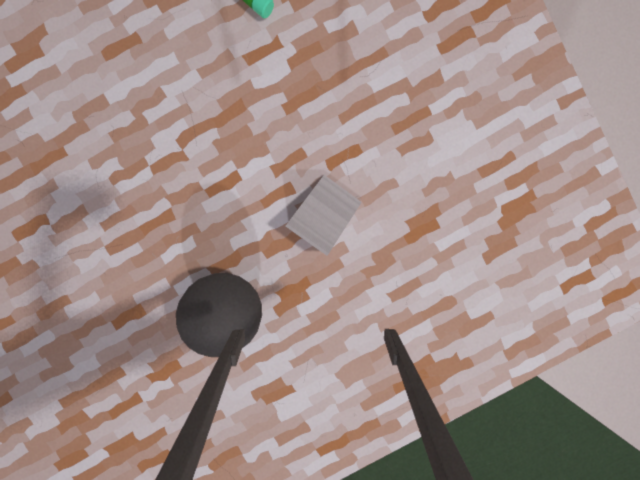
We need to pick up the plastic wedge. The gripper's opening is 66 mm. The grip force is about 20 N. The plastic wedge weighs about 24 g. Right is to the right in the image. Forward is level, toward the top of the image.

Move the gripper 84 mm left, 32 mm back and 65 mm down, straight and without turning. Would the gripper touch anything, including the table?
Yes

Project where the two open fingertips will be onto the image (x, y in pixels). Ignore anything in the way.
(145, 342) and (241, 341)

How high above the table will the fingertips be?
35 mm

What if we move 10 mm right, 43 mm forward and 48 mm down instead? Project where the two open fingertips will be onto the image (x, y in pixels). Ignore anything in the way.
(277, 235) and (383, 235)

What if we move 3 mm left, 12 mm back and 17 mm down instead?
(247, 343) and (370, 343)
